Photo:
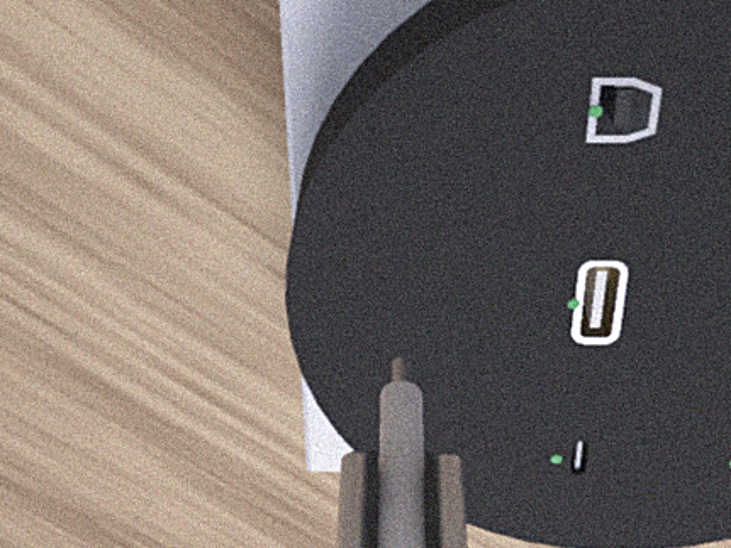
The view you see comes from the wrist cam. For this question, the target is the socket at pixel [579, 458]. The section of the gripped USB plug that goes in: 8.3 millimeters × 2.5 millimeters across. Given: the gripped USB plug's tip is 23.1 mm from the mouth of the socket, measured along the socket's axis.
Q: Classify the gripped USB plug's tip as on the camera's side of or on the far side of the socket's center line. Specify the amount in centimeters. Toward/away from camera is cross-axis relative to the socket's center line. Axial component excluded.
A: Camera's side, 4.60 cm
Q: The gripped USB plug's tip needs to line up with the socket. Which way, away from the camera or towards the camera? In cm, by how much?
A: Away, 4.60 cm
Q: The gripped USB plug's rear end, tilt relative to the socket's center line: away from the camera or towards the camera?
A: Towards
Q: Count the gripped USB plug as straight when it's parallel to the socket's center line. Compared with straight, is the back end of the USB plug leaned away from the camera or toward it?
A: Toward the camera
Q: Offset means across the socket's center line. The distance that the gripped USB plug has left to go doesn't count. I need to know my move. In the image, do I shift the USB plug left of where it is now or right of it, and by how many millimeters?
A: Right of it, 27.2 mm
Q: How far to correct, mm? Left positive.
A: -27.2 mm
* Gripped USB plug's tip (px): (401, 378)
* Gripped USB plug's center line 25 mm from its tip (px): (401, 521)
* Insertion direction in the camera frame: [0.05, -0.45, 0.89]
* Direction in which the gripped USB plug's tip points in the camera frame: [0.05, -0.41, 0.91]
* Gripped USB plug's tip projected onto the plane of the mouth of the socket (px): (401, 278)
